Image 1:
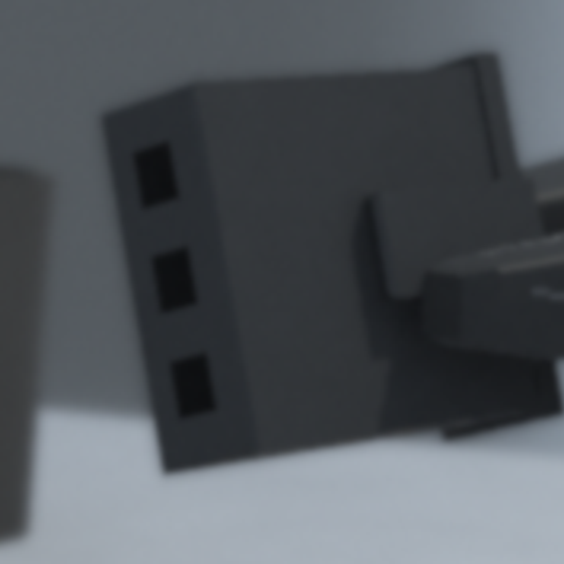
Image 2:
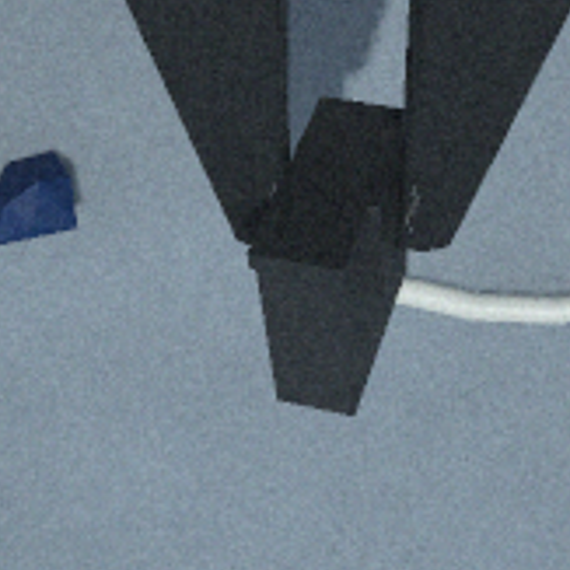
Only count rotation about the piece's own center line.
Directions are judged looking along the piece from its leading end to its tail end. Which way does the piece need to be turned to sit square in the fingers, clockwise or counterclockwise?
Clockwise
